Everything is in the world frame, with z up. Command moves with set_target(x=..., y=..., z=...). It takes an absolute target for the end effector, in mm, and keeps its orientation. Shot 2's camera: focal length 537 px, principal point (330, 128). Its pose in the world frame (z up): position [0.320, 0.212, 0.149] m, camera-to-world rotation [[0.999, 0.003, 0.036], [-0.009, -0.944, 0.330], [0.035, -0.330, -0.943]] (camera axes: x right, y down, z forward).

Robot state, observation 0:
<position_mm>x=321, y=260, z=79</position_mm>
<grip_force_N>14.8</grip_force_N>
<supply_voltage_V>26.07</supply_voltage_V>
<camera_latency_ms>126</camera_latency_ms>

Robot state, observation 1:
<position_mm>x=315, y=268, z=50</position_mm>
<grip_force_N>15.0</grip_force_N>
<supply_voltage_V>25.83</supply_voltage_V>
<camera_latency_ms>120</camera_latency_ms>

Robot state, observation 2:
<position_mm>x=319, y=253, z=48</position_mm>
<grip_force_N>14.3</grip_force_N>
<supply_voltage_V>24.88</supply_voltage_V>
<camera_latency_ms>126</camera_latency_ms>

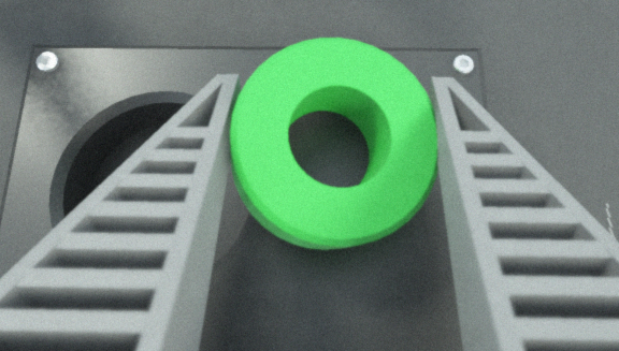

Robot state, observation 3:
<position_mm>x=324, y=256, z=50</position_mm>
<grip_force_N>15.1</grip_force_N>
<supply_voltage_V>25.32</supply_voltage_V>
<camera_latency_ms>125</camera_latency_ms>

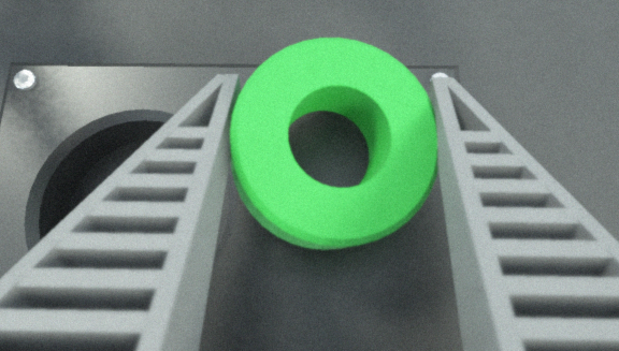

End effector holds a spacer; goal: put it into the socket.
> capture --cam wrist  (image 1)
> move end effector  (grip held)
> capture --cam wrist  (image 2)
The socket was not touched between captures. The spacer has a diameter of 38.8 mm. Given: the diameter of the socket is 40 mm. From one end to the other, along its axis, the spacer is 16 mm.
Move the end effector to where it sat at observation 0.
set_target(x=321, y=260, z=79)
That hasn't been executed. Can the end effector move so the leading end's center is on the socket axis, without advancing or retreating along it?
set_target(x=283, y=246, z=50)
